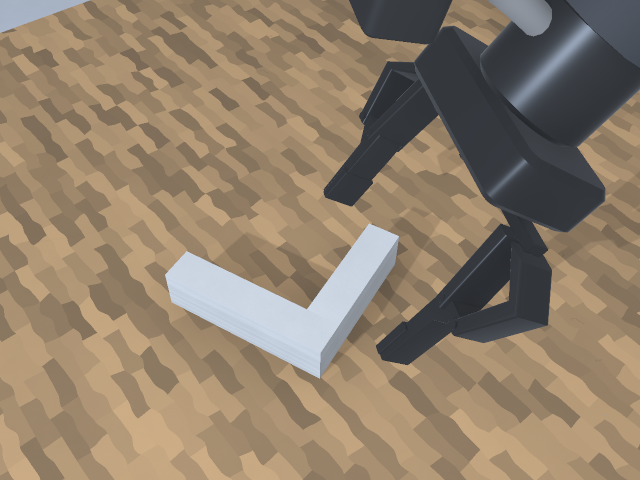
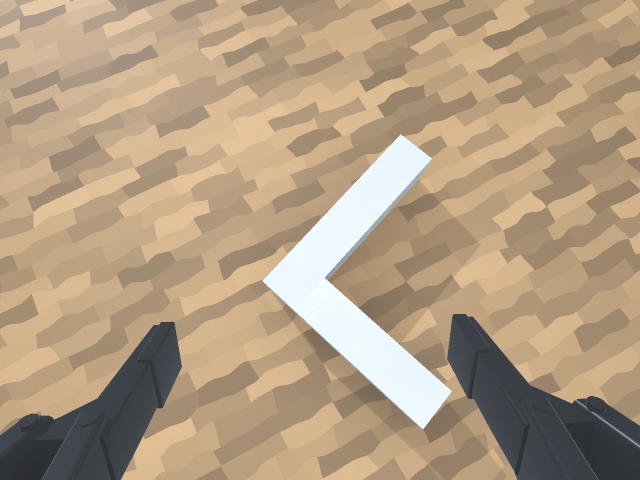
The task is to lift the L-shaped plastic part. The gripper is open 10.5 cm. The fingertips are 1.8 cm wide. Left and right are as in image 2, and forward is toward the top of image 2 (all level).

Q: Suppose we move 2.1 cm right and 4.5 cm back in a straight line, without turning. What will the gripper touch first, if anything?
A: Nothing
